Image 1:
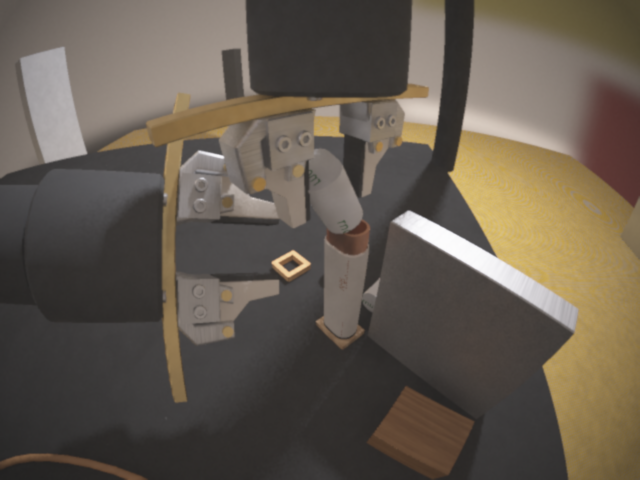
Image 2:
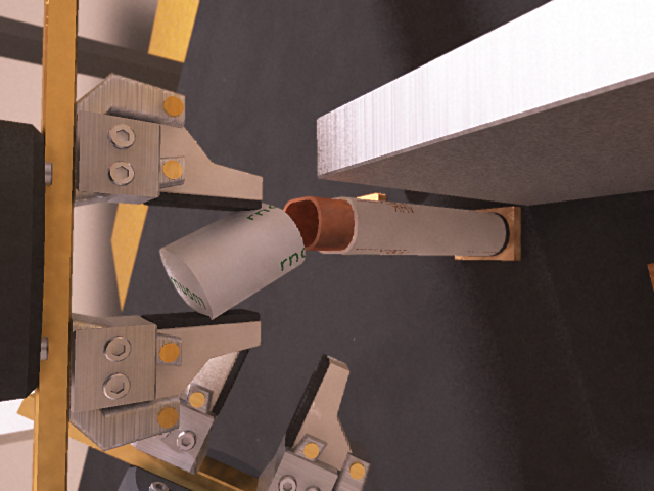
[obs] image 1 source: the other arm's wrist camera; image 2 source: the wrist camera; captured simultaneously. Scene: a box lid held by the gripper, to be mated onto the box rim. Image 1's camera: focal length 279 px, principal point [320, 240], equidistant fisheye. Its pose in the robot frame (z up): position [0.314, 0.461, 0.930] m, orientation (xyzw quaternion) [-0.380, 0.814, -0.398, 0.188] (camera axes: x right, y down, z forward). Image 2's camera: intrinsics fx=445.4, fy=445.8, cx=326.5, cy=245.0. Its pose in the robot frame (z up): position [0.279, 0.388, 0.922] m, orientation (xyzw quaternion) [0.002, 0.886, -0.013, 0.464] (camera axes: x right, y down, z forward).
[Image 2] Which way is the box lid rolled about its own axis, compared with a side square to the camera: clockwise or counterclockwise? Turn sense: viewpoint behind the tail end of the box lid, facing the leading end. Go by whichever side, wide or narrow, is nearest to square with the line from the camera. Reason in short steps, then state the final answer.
Across its leading end, its midline runs from [268, 203] to [285, 259]
Square to the camera, that would run from [261, 204] to [292, 259]
So it's rolled about 27° clockwise
So: clockwise
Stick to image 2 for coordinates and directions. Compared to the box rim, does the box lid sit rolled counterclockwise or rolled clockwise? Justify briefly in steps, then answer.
Across its leading end, its midline runs from [268, 203] to [285, 259]
Matched to the box rim, that would run from [263, 203] to [289, 260]
So it's rolled about 16° clockwise
So: clockwise
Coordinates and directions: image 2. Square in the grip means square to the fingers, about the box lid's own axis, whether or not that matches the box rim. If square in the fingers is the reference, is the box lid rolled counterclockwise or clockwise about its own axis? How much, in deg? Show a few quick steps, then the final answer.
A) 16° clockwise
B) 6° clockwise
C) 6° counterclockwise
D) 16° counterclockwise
Across its leading end, its midline runs from [268, 203] to [285, 259]
Square in the fingers, that would run from [263, 203] to [289, 260]
So it's rolled about 16° clockwise
So: A
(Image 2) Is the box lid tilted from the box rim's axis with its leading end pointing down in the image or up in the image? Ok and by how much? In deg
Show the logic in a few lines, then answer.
Leading end at [277, 232]
30 mm back along its center line: [186, 283]
If it were straight, that would be at [173, 228]
The difference has a component of 55.1 px down in the image
At about 3.87 px/mm, that's 55.1 / 3.87 = 14.2 mm
Its tail end leans asin(14.2 / 30) = 28° that way, so its leading end points up in the image
So: up, 28°
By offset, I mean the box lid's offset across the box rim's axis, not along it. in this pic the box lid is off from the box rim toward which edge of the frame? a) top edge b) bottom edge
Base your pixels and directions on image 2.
b
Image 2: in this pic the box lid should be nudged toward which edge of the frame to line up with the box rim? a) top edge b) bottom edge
a
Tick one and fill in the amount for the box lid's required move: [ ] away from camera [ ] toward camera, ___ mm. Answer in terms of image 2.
Toward camera, 3.5 mm
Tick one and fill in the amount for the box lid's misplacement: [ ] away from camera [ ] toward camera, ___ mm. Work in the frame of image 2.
Away from camera, 3.5 mm
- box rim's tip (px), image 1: [347, 223]
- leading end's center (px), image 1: [339, 212]
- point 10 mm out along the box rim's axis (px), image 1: [349, 205]
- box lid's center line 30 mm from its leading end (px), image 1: [315, 168]
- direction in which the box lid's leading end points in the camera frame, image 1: [0.37, 0.51, 0.77]
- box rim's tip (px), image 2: [299, 224]
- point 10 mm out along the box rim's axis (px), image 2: [269, 222]
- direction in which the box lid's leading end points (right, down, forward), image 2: [0.73, -0.46, 0.50]
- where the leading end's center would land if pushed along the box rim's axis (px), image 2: [293, 233]
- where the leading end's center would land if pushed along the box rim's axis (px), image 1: [339, 221]
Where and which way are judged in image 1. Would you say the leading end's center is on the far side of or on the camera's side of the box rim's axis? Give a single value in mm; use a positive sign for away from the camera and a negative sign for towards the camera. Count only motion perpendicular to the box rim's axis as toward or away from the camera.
0.7
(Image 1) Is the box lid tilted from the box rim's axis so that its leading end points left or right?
right
